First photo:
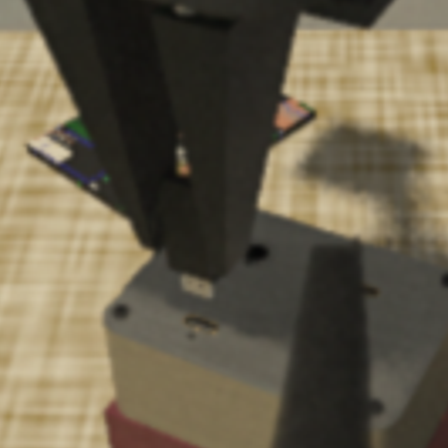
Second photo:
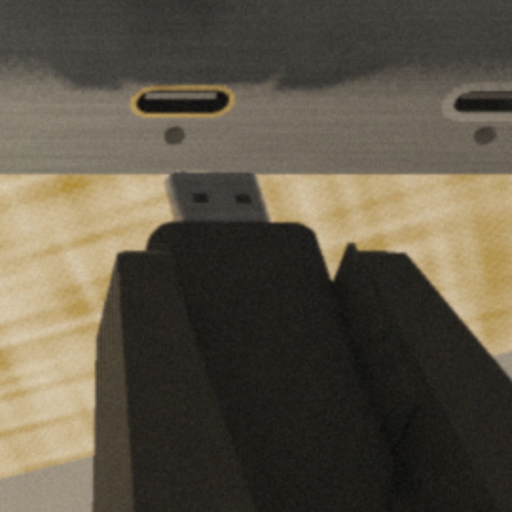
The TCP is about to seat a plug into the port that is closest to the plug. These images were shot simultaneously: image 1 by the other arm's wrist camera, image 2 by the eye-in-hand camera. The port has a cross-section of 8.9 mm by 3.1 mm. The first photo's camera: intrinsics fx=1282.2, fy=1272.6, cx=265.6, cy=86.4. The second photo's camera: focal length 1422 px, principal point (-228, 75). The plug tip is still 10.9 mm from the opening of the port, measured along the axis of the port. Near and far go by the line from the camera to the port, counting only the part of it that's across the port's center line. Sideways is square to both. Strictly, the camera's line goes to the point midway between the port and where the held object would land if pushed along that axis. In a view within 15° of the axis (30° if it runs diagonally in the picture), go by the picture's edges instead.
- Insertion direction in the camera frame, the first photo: [0.04, 0.81, 0.58]
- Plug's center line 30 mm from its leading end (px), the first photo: (185, 197)
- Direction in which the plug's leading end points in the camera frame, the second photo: [0.01, -0.69, 0.72]
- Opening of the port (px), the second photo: (182, 101)
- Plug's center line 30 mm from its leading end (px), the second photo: (296, 483)
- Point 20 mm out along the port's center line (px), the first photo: (194, 264)
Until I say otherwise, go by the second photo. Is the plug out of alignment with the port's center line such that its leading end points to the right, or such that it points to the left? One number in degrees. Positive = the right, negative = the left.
1.4
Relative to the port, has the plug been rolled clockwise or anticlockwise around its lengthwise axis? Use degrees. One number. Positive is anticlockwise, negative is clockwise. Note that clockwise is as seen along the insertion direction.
0.0
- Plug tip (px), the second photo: (210, 179)
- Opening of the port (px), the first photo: (200, 324)
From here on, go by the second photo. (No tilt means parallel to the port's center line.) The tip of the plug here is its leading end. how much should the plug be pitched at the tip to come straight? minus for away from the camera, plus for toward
-1.7°
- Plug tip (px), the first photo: (199, 290)
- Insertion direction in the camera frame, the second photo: [0.00, -0.67, 0.74]
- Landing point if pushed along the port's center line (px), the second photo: (184, 96)
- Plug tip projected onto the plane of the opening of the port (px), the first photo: (202, 322)
